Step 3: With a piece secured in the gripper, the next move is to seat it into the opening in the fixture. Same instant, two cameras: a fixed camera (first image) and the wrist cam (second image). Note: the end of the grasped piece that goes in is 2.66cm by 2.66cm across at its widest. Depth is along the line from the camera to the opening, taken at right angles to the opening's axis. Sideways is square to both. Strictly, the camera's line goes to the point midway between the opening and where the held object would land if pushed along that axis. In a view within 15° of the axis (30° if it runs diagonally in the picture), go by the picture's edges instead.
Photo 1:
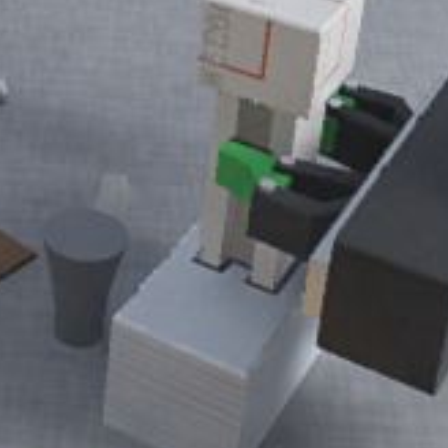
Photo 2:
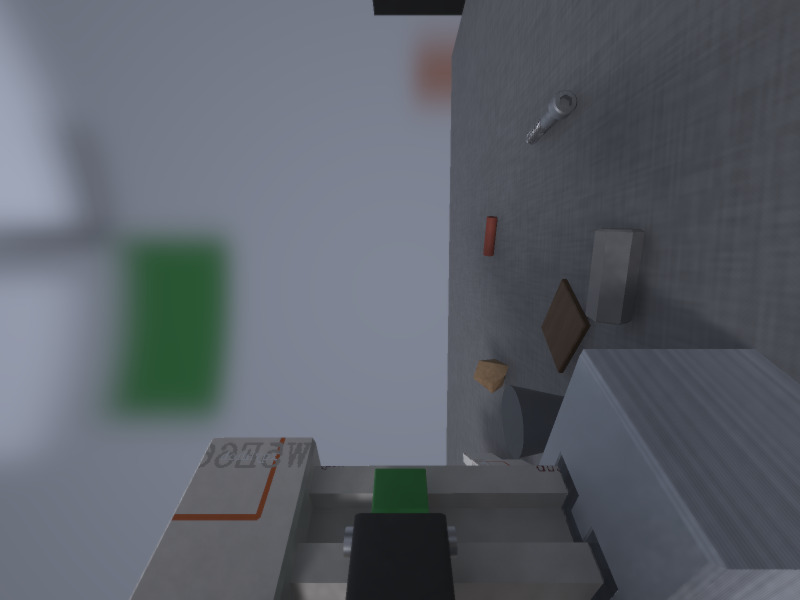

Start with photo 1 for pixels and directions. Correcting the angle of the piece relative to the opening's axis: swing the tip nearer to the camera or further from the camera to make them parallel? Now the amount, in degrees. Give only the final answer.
0°
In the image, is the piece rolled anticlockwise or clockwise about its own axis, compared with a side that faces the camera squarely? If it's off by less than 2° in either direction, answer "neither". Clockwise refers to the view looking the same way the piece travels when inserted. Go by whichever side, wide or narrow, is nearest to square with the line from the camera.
clockwise
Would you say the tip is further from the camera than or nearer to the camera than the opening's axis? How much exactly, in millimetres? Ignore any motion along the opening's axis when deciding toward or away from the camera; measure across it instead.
0.9 mm nearer
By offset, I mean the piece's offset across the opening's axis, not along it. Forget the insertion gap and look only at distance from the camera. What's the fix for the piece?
Move it away from the camera.
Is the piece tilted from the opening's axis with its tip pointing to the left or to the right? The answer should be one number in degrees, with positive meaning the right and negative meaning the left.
0
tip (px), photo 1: [250, 255]
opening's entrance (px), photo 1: [252, 254]
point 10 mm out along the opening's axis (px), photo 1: [255, 229]
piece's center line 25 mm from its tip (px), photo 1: [259, 193]
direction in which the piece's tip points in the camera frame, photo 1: [-0.03, 0.91, 0.42]
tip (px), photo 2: [566, 540]
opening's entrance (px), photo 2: [568, 539]
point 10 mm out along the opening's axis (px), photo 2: [531, 539]
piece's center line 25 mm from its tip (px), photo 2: [474, 540]
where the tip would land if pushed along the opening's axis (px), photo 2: [567, 540]
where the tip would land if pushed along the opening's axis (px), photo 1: [250, 255]
